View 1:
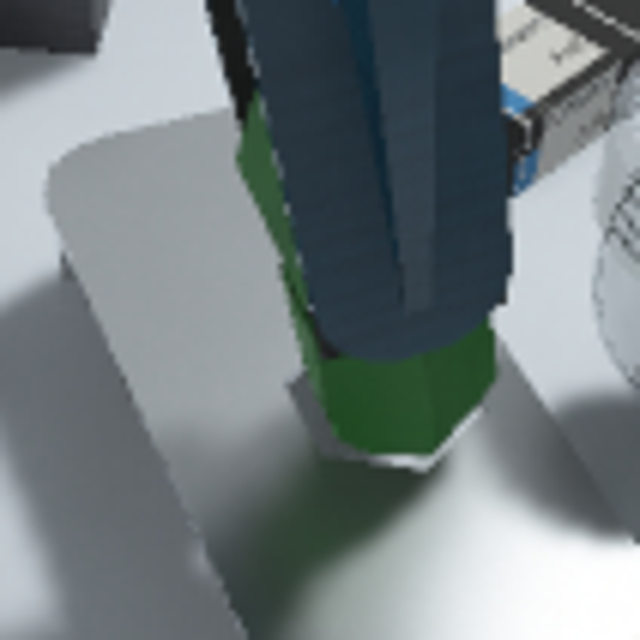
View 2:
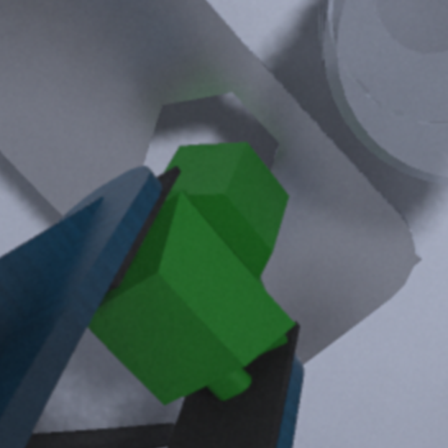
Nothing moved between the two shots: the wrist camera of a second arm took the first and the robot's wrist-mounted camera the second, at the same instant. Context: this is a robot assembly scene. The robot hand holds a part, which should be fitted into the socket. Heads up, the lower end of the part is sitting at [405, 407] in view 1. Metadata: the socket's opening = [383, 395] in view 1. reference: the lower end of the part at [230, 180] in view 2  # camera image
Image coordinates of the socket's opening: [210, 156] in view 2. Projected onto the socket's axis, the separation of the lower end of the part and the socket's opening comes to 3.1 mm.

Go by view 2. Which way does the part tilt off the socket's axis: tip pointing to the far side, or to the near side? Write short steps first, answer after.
Tip at [230, 180]
50 mm back along its center line: [166, 328]
If it were straight, that would be at [223, 306]
The difference has a component of 31.0 px to the far side
At about 5.49 px/mm, that's 31.0 / 5.49 = 5.6 mm
Its rear end leans asin(5.6 / 50) = 6° that way, so its tip points to the near side
Answer: near side

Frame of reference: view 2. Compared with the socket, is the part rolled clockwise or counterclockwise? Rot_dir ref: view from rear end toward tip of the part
clockwise

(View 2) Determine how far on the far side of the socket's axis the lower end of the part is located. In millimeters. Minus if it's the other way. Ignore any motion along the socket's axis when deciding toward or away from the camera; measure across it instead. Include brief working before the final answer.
View 2: tip at [230, 180], socket at [210, 156]
View 1: tip at [405, 407], socket at [383, 395]
Let g be the gap along the axis, d the offset away from view 2's camera, and s the offset to the right in view 2
s ≈ 4.5 mm
In view 2 it looks 4.1 mm out along the axis: 0.36 g + 0.93 d - 0.03 s = 4.1
In view 1 it looks -1.4 mm out along the axis: 0.66 g - 0.71 d - 0.23 s = -1.4
Solving: g = 3.1 mm, d = 3.4 mm
Answer: 3.4

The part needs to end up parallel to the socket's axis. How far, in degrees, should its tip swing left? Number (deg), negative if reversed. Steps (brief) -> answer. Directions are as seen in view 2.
Tip at [230, 180]
50 mm back along its center line: [166, 328]
If it were straight, that would be at [223, 306]
The difference has a component of 55.2 px left
At about 6.51 px/mm, that's 55.2 / 6.51 = 8.5 mm
Its rear end leans asin(8.5 / 50) = 10° that way, so its tip points right
Answer: 10

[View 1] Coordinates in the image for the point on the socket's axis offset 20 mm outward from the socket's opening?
[396, 297]

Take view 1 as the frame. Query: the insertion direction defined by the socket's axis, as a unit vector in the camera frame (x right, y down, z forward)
[-0.05, 0.58, 0.81]

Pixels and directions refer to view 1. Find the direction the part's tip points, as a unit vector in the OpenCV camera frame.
[0.15, 0.55, 0.82]

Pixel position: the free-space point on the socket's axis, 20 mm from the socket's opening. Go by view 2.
[205, 196]

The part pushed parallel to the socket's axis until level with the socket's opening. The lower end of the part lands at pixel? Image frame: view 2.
[230, 174]

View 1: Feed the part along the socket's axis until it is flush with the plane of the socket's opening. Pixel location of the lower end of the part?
[403, 421]
